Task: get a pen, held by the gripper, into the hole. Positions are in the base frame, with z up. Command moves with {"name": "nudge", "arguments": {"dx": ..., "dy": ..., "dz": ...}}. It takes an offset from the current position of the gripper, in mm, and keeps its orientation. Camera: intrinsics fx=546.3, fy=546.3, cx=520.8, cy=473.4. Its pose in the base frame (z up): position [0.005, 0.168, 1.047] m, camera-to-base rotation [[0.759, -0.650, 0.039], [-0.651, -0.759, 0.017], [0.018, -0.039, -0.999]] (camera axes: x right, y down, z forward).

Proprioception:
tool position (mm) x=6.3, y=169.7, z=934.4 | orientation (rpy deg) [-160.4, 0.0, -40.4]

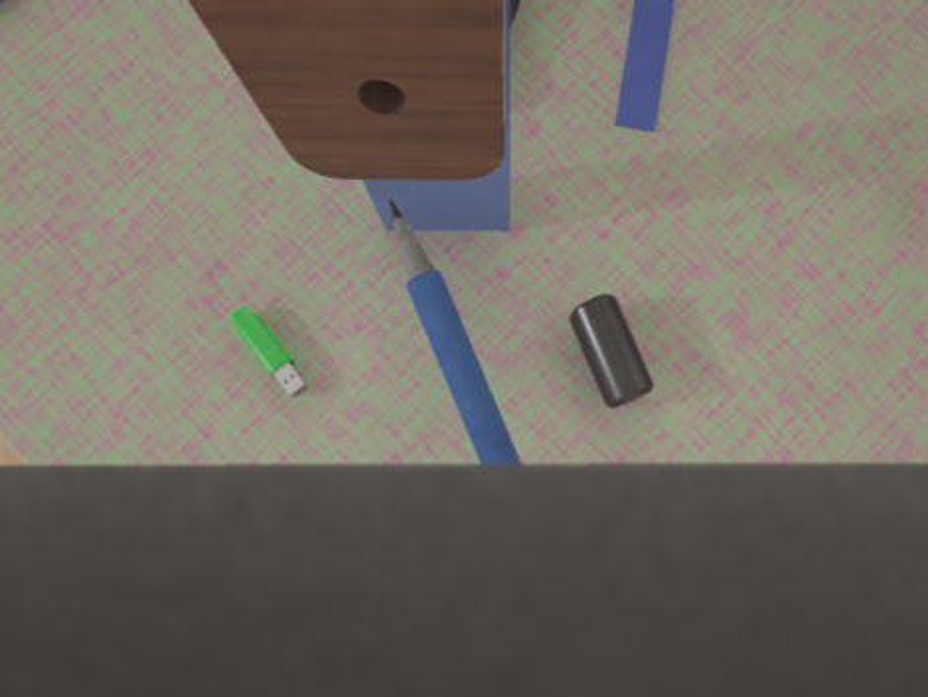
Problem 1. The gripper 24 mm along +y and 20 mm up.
{"name": "nudge", "arguments": {"dx": 0.0, "dy": 24.0, "dz": 20.0}}

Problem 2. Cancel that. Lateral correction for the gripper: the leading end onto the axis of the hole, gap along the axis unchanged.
{"name": "nudge", "arguments": {"dx": -2.1, "dy": 1.8, "dz": -4.0}}
